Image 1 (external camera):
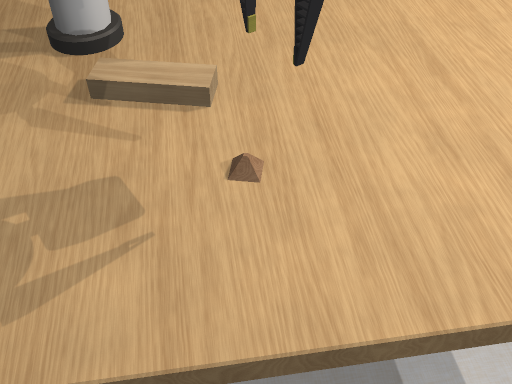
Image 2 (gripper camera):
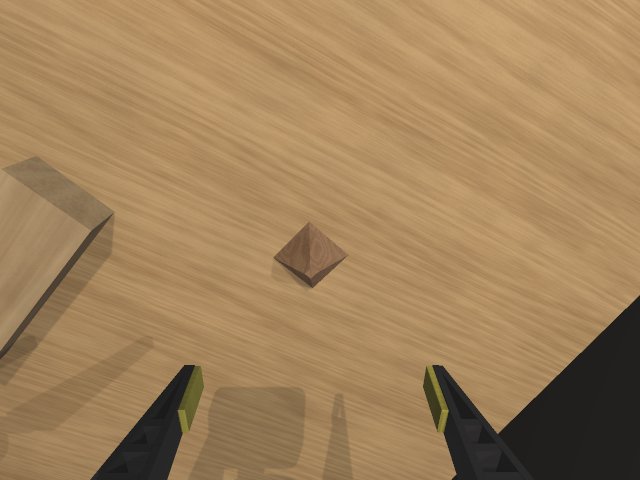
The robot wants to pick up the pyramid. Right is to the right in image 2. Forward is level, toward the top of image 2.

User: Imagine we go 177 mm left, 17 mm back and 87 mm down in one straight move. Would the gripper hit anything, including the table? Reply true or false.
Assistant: false
